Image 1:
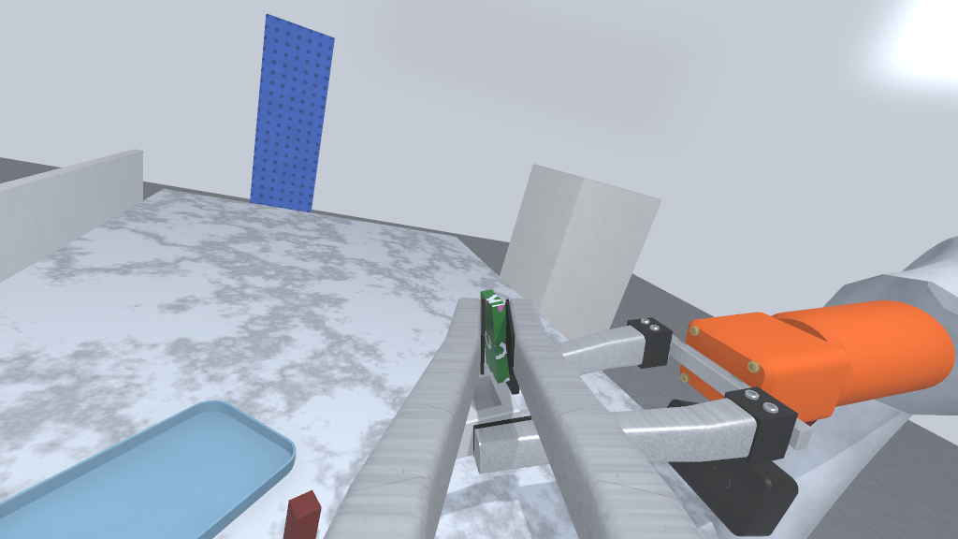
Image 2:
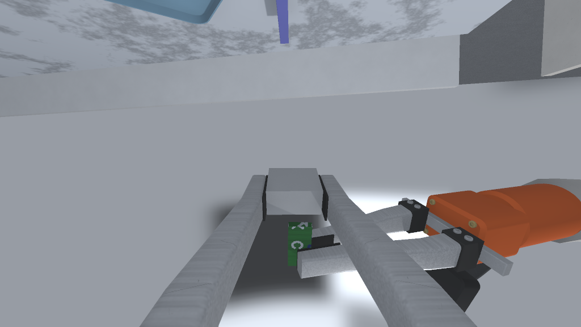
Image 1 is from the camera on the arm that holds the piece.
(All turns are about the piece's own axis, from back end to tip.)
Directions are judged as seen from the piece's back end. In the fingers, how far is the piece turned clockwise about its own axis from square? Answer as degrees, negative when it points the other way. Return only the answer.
-17
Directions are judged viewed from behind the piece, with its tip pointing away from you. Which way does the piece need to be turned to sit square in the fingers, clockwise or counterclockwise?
Clockwise
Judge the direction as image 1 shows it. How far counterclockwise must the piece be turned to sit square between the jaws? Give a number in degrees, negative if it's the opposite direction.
-17
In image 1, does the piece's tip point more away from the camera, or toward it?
Away
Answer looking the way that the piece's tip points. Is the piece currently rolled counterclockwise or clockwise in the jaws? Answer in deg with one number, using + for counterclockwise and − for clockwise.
17
